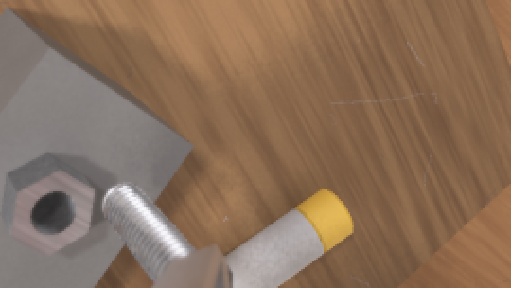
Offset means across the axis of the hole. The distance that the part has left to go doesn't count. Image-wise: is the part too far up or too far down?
Too far up

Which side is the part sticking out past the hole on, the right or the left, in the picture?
right
